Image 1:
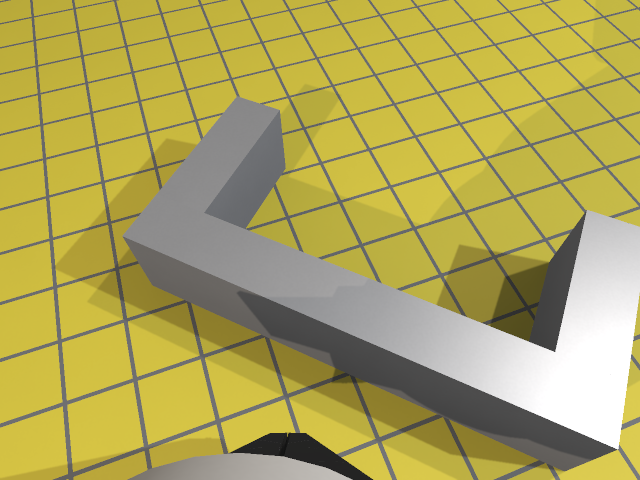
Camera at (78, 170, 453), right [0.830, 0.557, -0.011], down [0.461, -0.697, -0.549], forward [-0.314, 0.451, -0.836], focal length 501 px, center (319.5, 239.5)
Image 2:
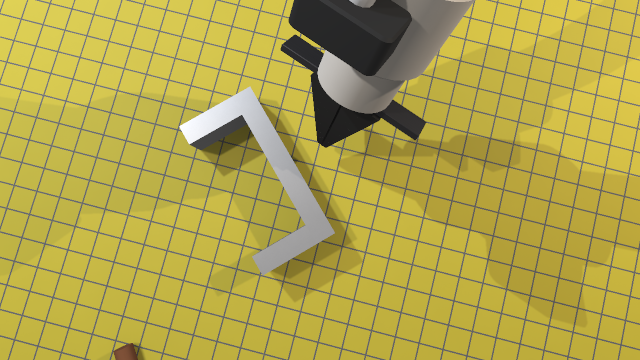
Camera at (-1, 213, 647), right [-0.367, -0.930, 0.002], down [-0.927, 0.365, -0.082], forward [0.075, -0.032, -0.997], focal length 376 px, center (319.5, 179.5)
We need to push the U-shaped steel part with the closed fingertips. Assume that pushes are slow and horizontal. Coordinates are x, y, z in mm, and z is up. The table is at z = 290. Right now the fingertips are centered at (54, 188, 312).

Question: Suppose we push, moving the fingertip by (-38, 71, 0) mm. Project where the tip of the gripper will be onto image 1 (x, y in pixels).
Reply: (317, 201)

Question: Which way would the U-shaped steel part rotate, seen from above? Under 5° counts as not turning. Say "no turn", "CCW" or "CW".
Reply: CW
